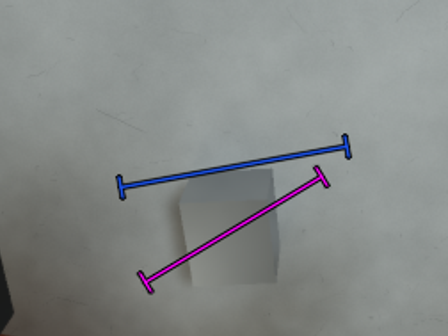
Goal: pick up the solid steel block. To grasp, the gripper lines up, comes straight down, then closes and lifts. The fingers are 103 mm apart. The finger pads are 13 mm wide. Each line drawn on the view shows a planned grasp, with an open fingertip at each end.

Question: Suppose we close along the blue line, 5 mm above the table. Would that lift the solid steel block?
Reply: No
